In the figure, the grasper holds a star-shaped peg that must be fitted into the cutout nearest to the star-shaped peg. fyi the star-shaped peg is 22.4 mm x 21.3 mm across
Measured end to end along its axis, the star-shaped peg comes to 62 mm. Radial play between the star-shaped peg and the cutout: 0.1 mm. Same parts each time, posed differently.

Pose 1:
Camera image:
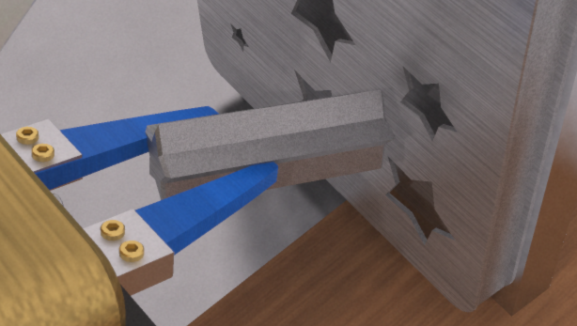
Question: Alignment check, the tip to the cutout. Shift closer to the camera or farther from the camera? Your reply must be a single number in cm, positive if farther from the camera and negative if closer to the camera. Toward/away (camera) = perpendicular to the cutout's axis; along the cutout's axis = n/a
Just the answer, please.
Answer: -1.29
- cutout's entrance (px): (425, 105)
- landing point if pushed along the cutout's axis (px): (401, 110)

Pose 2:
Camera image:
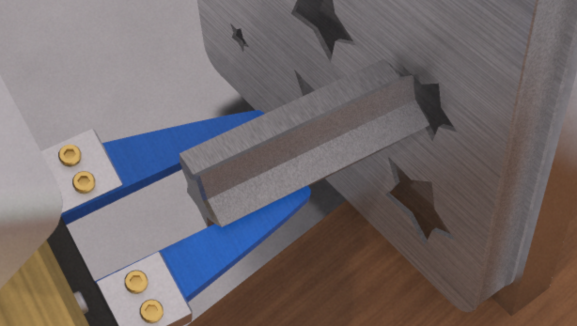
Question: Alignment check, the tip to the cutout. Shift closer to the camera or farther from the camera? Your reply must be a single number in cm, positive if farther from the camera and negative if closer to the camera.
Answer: -0.28
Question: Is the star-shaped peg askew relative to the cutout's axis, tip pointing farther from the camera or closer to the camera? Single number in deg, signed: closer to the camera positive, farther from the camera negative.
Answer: +4
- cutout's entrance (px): (425, 105)
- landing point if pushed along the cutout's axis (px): (412, 93)
